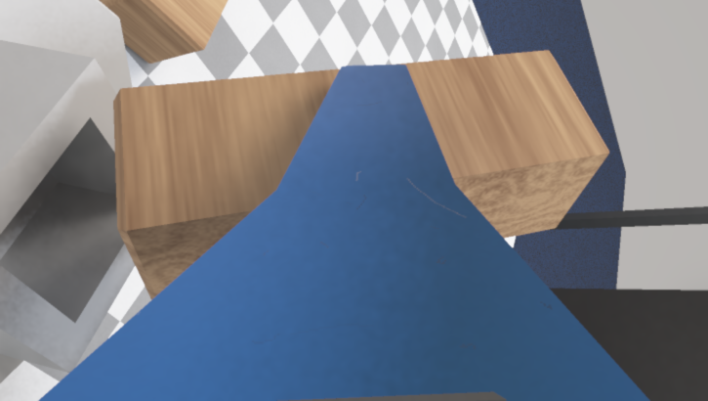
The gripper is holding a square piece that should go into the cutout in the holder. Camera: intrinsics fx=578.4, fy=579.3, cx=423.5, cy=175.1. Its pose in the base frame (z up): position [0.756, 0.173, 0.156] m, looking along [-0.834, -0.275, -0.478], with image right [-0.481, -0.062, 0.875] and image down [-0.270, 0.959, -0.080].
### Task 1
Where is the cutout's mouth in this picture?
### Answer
(82, 223)

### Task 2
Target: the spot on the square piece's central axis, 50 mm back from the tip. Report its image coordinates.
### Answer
(447, 157)

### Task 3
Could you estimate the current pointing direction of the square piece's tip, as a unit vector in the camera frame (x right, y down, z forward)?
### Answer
[-0.94, 0.15, -0.32]

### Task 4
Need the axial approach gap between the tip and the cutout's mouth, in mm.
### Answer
11 mm

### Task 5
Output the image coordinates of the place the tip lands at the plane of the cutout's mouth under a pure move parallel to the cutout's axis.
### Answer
(66, 188)

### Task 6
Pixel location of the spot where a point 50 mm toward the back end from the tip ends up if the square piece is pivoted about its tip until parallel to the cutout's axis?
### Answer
(467, 279)

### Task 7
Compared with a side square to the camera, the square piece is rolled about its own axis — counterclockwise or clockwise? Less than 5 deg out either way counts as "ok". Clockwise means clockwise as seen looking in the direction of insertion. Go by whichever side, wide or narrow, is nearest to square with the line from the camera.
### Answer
clockwise

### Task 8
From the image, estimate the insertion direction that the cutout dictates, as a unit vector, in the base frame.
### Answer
[0.41, -0.17, -0.90]

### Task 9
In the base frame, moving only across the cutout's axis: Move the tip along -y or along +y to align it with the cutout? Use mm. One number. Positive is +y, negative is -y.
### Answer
4

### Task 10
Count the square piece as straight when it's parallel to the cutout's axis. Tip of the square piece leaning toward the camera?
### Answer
Yes

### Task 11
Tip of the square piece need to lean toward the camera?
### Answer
No

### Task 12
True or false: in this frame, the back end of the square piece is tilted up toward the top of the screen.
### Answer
True

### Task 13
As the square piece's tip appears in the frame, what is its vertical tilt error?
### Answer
Tip tilted down

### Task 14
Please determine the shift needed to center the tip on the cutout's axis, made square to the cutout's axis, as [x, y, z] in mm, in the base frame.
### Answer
[-5.4, 4.0, -3.2]

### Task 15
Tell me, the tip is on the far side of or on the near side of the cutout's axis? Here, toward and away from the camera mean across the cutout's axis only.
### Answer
near side

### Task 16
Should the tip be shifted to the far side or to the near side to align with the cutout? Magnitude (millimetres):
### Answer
far side, 6 mm
